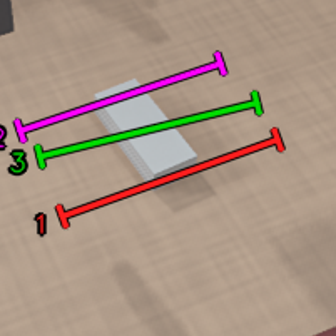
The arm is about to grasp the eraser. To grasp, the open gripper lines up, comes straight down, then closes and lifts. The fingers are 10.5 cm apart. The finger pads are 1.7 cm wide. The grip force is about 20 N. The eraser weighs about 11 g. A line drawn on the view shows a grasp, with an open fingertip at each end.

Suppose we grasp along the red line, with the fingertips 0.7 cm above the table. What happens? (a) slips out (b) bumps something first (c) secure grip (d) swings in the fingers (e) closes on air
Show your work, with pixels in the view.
Open fingertips: [62, 216] and [277, 139]
Way in: clear.
The fingers overlap it by 0.5 cm from their tips.
Width at the pads: 2.1 cm
Once gripped, the pads press on it head-on.
Weight: about 11 g
Center of mass: [143, 133], 2.5 cm horizontally from the middle of where it's gripped
The pads can hold that.
Answer: c
